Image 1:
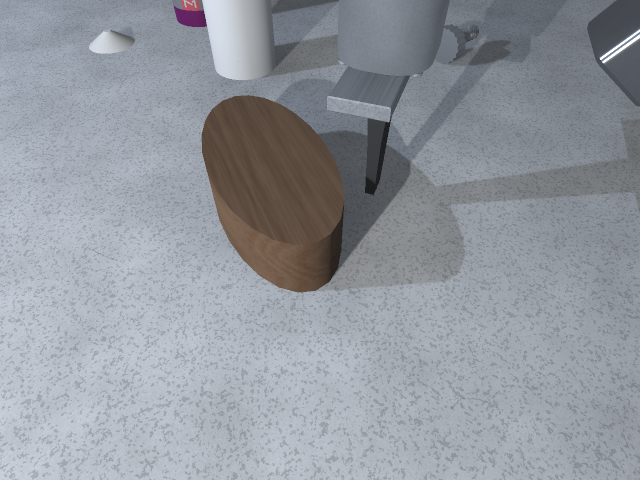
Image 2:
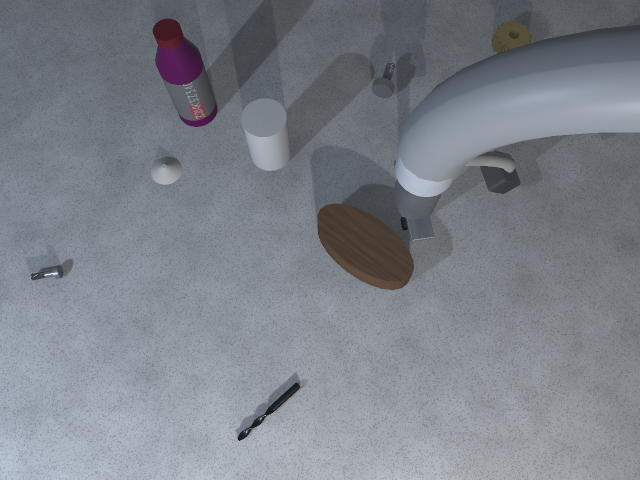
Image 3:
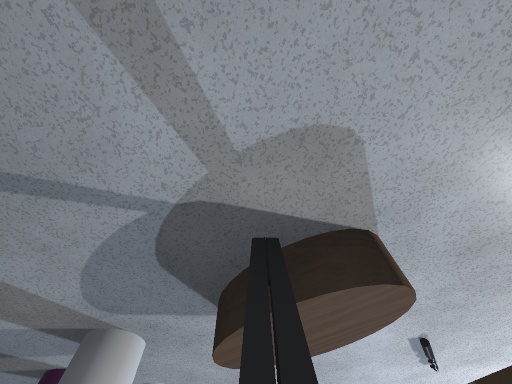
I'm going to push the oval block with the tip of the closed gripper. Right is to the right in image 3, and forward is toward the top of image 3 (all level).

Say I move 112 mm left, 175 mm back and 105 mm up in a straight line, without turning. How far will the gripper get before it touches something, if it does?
All the way
